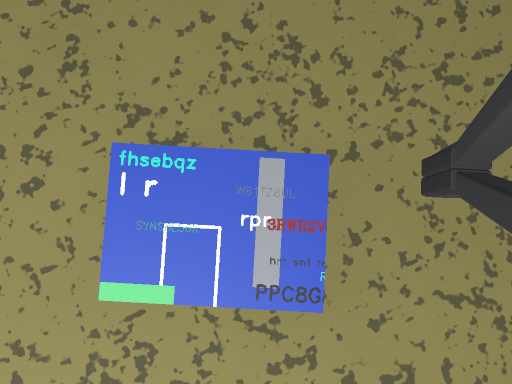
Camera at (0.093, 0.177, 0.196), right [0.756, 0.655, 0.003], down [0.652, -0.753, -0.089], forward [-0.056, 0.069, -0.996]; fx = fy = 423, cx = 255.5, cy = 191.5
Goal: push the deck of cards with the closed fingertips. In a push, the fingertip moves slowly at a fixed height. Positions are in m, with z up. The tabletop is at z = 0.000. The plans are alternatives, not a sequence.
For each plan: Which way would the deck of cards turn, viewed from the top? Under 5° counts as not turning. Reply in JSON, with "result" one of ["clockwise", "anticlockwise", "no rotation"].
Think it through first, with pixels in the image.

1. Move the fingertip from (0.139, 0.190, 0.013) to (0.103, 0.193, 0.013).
Center of mass: (217, 226)
Path: (356, 276) to (293, 216)
Looking along the push, its line passes 0.026 m right of the center of mass.
Pushing on the right turns it counterclockwise.
Answer: {"result": "anticlockwise"}

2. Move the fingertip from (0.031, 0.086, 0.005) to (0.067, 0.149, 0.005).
Center of mass: (217, 226)
Path: (13, 292) to (169, 238)
Looking along the push, its line passes 0.002 m left of the center of mass.
That leaves almost no lever to turn it.
Answer: {"result": "no rotation"}

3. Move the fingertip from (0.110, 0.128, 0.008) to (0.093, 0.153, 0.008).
Center of mass: (217, 226)
Path: (209, 340) to (216, 271)
Looking along the push, its line passes 0.002 m right of the center of mass.
That leaves almost no lever to turn it.
Answer: {"result": "no rotation"}

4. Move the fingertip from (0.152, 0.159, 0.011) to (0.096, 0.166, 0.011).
Center of mass: (217, 226)
Path: (329, 353) to (242, 254)
The line of the push goes through the center of mass.
The fingertip meets that side 45° from head-on, so it slides along it, and the force ends up right of the center of mass.
That turns it counterclockwise.
Answer: {"result": "anticlockwise"}

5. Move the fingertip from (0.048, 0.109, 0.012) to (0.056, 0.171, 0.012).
Center of mass: (217, 226)
Path: (70, 282) to (180, 184)
Looking along the push, its line passes 0.024 m left of the center of mass.
Pushing on the left turns it clockwise.
Answer: {"result": "clockwise"}

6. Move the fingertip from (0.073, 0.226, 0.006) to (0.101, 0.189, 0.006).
Center of mass: (217, 226)
Path: (289, 120) to (284, 221)
Looking along the push, its line passes 0.029 m left of the center of mass.
Pushing on the left turns it clockwise.
Answer: {"result": "clockwise"}
